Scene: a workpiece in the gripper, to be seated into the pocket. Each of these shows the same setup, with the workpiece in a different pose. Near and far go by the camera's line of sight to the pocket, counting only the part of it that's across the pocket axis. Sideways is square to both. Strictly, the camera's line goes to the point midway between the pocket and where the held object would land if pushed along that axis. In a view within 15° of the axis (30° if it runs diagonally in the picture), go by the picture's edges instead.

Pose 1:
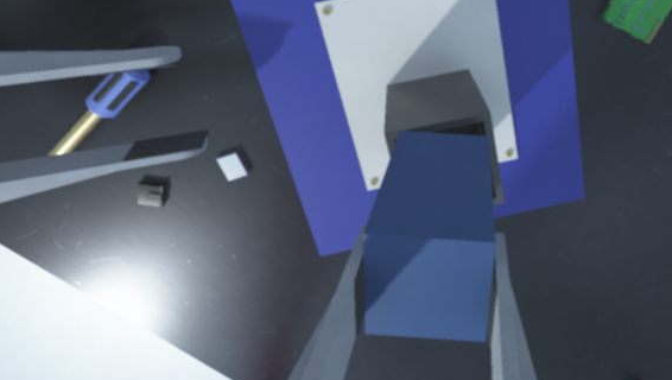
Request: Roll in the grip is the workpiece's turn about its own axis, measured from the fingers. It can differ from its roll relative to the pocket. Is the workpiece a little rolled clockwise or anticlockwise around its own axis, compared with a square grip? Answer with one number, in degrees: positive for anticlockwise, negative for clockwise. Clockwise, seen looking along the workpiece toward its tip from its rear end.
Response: 0
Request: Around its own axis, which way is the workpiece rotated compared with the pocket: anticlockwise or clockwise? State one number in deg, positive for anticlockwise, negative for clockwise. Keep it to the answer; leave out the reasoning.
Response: -13
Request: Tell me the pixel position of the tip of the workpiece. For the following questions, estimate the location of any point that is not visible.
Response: (442, 172)
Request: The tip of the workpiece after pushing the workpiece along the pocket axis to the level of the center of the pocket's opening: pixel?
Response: (441, 169)

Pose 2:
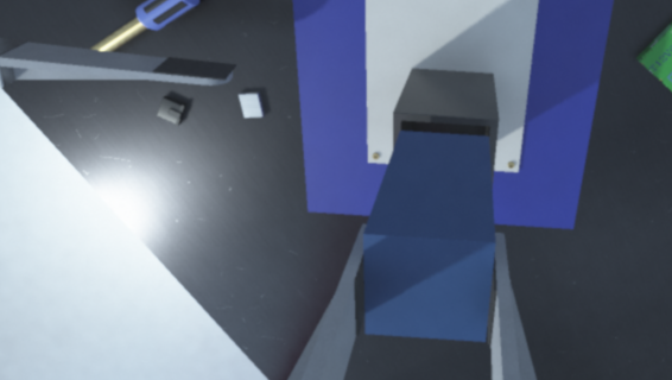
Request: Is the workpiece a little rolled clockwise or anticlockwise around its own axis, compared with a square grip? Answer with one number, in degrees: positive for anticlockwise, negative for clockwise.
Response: 0
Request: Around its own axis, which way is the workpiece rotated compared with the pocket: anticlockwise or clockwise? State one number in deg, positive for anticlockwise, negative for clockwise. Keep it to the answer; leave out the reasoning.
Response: 0
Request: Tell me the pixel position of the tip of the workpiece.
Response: (442, 172)
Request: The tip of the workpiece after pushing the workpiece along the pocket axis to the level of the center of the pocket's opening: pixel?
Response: (443, 163)

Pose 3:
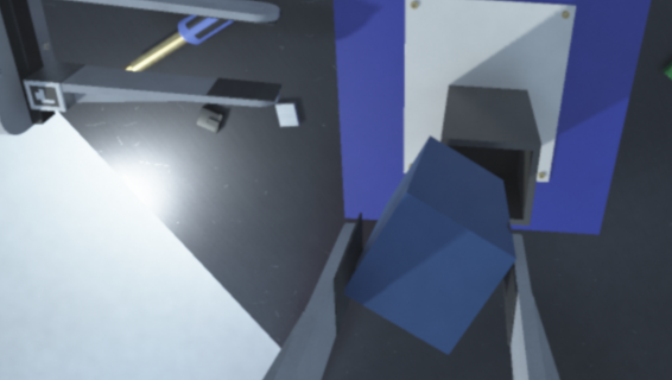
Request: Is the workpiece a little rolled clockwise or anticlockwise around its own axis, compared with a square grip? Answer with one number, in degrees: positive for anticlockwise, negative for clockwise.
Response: -29
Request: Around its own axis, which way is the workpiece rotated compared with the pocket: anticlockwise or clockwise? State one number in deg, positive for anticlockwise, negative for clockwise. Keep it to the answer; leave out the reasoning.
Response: -28
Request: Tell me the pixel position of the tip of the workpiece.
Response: (444, 192)
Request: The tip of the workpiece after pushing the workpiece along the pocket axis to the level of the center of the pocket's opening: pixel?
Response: (446, 172)

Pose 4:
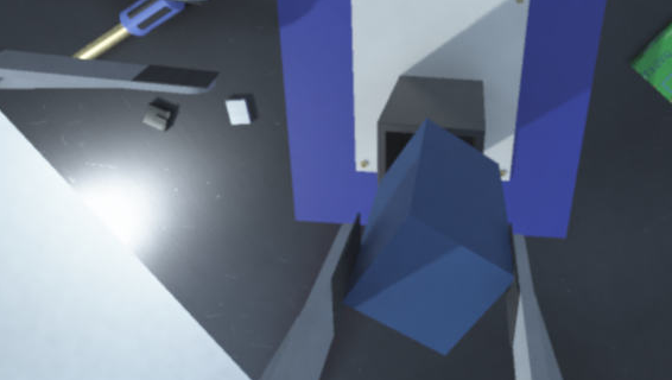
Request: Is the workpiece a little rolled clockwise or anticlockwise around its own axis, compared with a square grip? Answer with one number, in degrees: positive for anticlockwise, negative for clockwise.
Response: -32
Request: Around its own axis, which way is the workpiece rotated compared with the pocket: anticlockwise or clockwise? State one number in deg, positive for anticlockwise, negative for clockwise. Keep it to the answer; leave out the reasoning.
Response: -32
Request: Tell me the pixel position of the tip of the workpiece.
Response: (438, 173)
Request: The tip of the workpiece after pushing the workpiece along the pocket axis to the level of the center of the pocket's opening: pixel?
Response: (439, 170)

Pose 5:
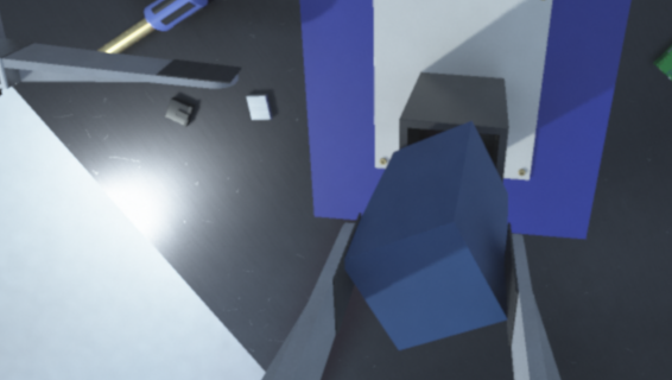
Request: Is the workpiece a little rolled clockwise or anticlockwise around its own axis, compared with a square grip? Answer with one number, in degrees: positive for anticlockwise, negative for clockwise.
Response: 29
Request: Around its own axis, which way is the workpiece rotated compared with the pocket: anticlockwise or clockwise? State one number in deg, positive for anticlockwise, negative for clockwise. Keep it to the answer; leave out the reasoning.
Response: 29
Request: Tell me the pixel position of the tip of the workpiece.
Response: (451, 172)
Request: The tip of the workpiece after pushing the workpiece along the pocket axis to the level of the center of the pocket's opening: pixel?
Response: (451, 171)

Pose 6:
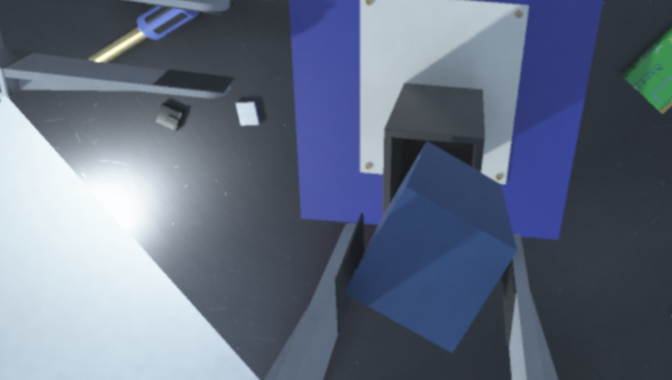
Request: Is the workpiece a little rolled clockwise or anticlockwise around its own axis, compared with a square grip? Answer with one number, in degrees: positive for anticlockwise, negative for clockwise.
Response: -27
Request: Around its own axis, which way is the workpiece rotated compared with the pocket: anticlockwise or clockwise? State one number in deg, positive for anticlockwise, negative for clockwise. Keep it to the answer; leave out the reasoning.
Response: -26
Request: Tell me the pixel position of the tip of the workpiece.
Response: (442, 198)
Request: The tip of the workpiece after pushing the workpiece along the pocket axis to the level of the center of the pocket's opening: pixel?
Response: (444, 179)

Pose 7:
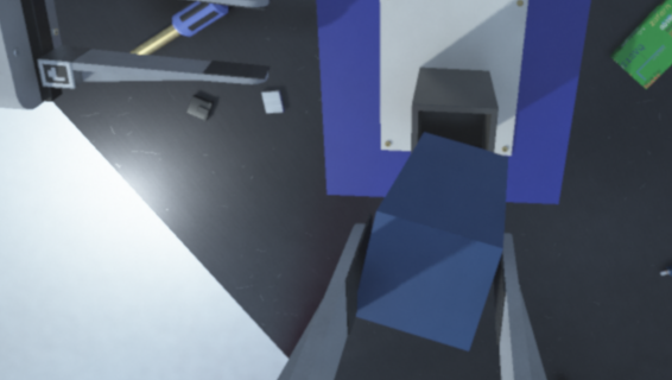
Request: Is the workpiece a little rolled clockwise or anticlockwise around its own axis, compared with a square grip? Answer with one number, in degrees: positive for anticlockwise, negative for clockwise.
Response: -11
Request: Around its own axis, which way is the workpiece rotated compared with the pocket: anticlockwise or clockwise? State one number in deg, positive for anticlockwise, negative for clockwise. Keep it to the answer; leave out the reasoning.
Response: -11
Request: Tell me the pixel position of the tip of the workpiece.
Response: (455, 182)
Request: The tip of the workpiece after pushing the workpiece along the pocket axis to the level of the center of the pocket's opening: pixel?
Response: (454, 131)

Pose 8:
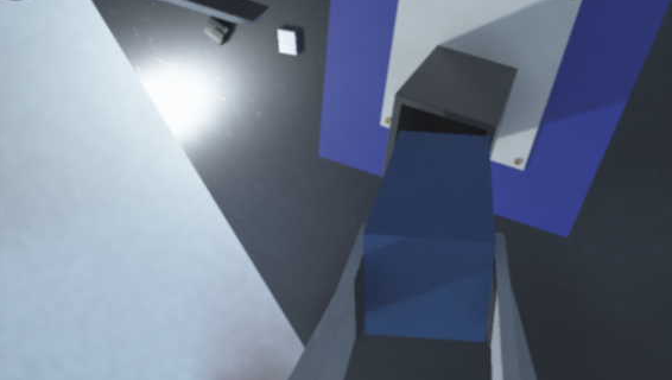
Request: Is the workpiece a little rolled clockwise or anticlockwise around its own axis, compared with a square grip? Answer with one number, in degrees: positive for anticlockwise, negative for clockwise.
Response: 0
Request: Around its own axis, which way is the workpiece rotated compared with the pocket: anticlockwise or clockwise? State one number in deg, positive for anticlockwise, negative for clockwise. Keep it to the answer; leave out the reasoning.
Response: 10
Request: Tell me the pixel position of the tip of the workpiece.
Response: (442, 172)
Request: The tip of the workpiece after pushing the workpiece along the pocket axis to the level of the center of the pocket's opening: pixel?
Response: (447, 162)
